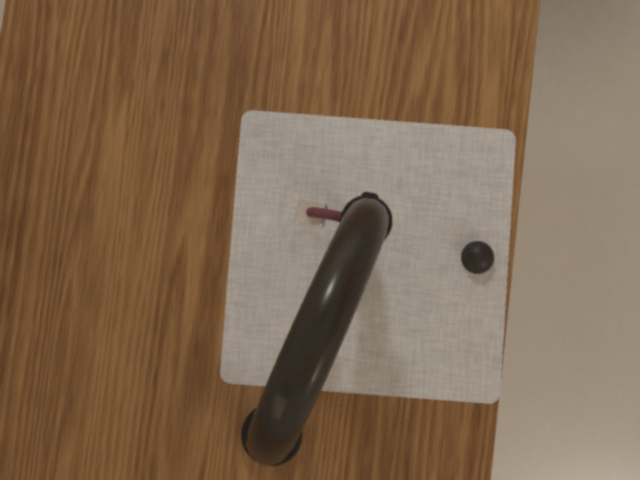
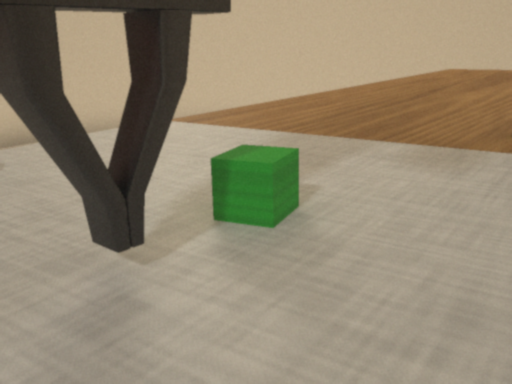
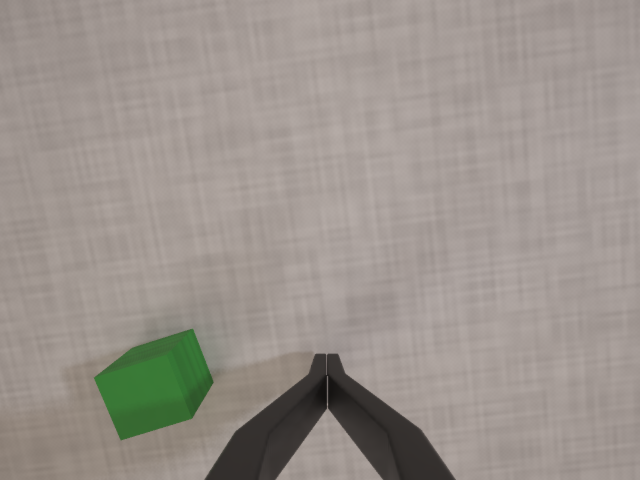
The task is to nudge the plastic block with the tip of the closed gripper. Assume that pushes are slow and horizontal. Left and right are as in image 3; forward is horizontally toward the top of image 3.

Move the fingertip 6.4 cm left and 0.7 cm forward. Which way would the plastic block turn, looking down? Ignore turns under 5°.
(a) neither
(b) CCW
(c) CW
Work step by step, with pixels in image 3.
The push goes from (326, 370) to (170, 354).
In image 3, it goes mostly left.
The center of mass is at (159, 380). Projected to the push's height, it's at (164, 375).
The push's line passes above the center of mass.
Pushing left, above the center of mass, turns it counterclockwise.
Answer: b
